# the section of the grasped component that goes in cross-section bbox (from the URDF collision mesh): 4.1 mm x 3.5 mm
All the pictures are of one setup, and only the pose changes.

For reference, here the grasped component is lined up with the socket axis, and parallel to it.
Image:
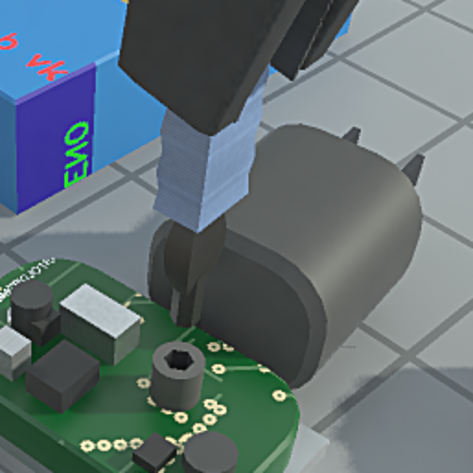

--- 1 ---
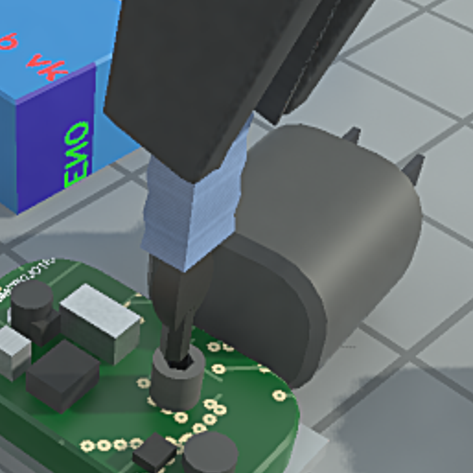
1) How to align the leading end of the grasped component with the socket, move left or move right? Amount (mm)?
Right, 0.9 mm

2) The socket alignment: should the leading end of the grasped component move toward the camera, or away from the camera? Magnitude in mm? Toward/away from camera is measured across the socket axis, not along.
Away, 2.2 mm

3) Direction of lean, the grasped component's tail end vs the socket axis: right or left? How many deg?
0°

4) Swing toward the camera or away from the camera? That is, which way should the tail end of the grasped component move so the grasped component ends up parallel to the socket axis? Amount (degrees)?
0°
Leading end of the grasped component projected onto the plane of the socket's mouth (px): x=171, y=370

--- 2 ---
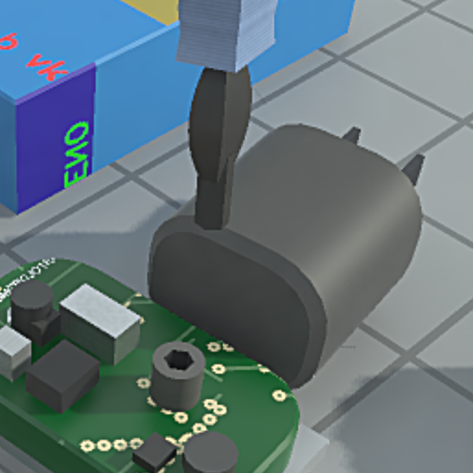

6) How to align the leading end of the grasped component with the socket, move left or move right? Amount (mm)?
Left, 1.6 mm

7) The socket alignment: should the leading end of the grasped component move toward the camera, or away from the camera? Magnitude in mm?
Away, 7.0 mm

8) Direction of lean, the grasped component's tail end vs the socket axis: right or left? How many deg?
Left, 3°

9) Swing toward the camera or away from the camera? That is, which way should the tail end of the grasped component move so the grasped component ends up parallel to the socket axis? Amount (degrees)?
Toward, 12°
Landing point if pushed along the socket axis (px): x=185, y=397

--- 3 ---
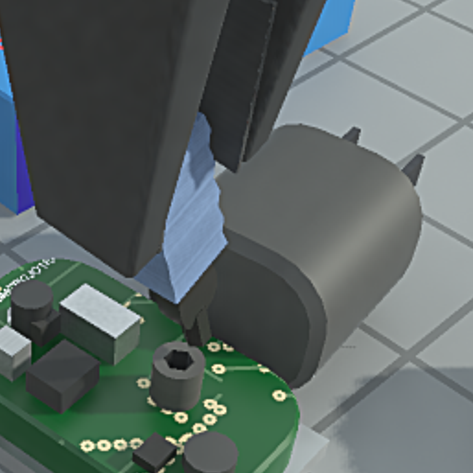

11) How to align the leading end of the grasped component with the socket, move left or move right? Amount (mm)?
Left, 2.1 mm

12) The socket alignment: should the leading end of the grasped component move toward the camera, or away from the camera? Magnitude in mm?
Toward, 2.7 mm

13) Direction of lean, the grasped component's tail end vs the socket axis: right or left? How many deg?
Left, 10°

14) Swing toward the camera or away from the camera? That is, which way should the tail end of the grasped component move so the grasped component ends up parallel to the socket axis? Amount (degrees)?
Away, 18°
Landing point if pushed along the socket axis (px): x=195, y=348

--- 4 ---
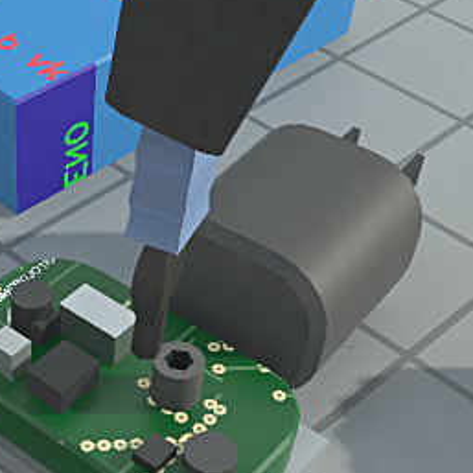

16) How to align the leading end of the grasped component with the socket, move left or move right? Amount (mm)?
Right, 4.7 mm

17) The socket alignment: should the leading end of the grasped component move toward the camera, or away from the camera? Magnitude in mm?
Away, 7.4 mm

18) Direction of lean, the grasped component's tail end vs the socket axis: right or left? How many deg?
Right, 3°

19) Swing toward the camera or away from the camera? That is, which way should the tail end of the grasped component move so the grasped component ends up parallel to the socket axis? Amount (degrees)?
Toward, 5°
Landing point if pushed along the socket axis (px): x=140, y=394

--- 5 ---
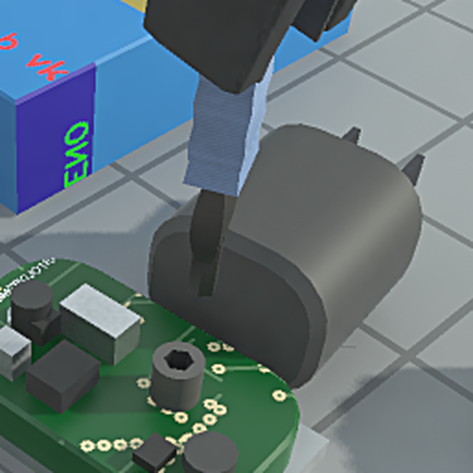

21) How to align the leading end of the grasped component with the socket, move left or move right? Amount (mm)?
Left, 1.7 mm

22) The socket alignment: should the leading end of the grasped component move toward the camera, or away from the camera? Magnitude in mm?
Toward, 4.1 mm

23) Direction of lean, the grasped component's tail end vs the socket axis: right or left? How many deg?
0°

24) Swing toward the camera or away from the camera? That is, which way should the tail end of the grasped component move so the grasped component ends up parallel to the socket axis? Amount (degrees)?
Toward, 1°
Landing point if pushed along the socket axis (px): x=193, y=341

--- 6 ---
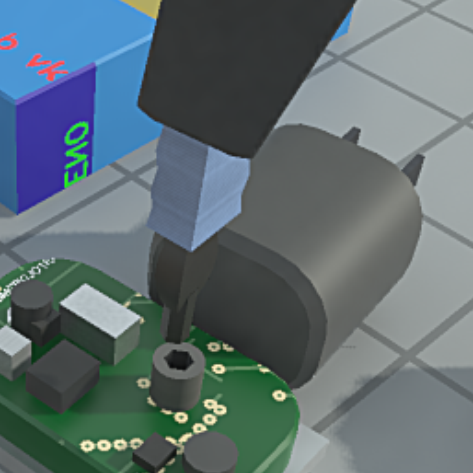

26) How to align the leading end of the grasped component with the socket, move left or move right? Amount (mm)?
Right, 1.1 mm

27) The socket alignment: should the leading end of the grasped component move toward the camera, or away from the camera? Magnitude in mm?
Away, 1.9 mm

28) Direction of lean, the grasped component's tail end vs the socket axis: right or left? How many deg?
Right, 2°
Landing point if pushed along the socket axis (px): x=169, y=368

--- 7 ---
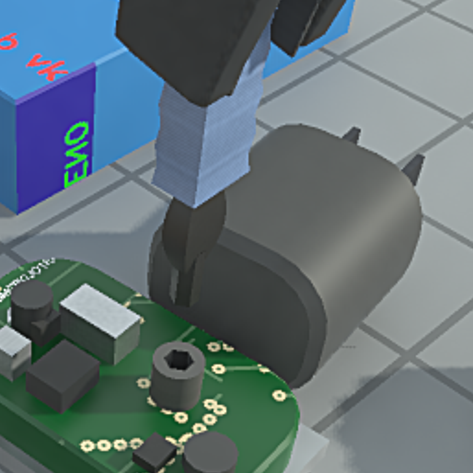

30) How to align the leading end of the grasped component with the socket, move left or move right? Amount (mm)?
Right, 0.5 mm

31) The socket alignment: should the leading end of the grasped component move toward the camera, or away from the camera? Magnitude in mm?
Toward, 2.0 mm

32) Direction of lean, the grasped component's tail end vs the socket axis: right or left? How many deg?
0°

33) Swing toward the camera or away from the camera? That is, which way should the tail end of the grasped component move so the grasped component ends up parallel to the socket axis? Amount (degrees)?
0°
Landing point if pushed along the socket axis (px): x=177, y=349
